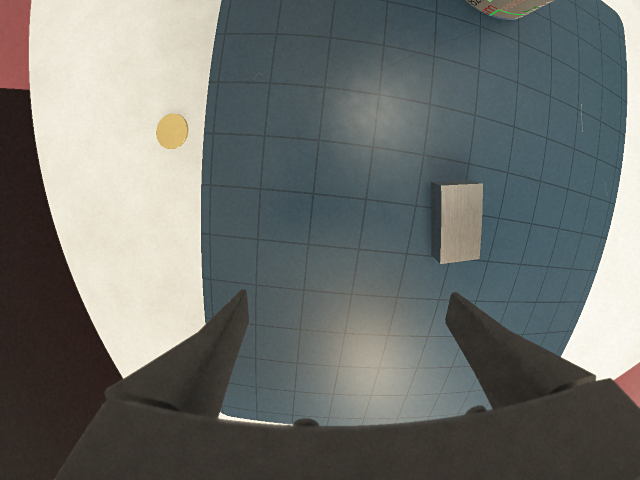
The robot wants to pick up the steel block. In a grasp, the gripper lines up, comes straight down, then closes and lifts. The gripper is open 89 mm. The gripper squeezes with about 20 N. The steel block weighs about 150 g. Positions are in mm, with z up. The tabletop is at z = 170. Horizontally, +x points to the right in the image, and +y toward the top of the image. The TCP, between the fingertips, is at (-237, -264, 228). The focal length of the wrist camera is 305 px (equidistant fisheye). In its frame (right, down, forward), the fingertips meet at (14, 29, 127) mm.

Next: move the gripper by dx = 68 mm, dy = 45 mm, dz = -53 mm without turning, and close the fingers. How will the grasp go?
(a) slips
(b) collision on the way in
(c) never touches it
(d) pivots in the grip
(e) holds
e
